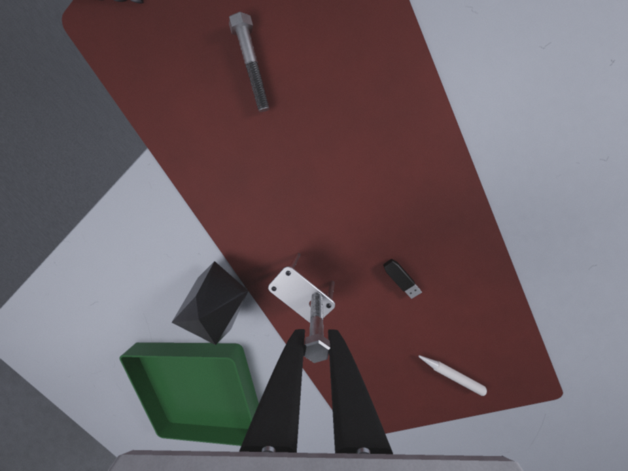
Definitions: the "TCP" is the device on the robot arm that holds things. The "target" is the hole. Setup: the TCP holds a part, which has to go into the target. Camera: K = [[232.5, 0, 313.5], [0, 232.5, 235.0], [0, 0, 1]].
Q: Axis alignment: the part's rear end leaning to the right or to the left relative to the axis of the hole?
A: right

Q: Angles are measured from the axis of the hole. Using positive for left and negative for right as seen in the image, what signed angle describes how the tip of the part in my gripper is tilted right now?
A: 7°

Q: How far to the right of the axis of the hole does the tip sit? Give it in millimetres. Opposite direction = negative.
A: +0.3

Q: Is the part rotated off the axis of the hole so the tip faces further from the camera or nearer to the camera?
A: further

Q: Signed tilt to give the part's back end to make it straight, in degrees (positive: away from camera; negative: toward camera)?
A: +3°

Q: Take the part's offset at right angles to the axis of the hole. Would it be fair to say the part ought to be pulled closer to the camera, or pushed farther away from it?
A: pushed

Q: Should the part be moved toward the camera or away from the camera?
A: away from the camera
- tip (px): (316, 296)
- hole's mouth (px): (314, 304)
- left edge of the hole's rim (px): (308, 303)
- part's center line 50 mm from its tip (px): (316, 337)
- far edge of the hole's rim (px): (313, 309)
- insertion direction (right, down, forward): [0.15, -0.32, 0.93]
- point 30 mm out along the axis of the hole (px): (308, 327)
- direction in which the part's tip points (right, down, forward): [0.01, -0.30, 0.95]
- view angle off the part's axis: 32°
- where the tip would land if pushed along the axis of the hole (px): (316, 296)
